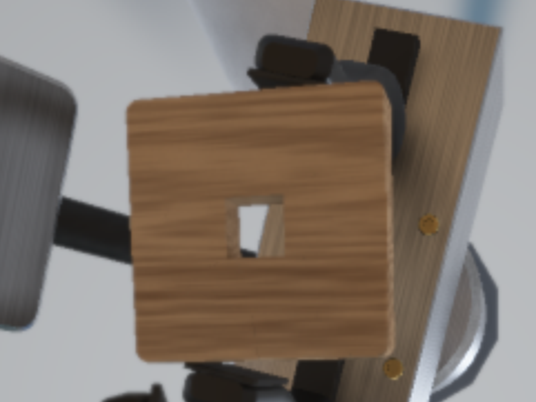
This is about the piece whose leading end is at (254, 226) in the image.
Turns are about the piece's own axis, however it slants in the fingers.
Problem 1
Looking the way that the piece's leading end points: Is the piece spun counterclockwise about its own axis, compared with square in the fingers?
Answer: no

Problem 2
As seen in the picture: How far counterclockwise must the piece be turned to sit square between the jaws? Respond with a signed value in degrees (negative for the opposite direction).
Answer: -15.0
